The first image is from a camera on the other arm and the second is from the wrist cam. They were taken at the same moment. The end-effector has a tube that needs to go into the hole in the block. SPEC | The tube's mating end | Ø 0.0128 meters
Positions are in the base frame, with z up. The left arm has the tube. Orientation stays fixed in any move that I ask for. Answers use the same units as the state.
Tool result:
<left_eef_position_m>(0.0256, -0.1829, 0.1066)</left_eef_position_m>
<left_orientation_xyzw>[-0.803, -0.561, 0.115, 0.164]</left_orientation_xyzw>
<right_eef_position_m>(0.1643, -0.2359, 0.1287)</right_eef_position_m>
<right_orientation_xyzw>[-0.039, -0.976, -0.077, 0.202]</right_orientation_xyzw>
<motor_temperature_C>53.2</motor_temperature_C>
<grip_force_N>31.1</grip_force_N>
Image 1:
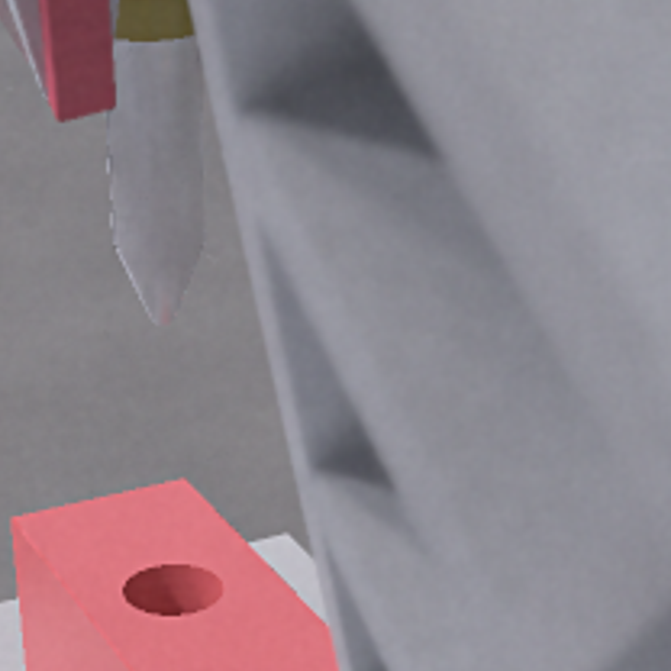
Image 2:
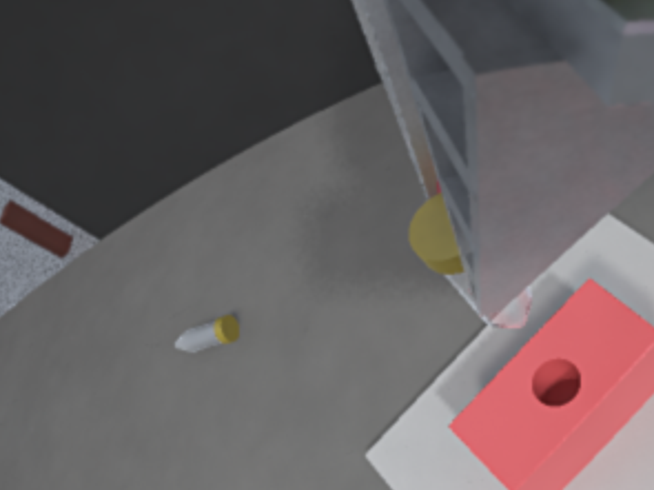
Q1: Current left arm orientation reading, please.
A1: [-0.803, -0.561, 0.115, 0.164]
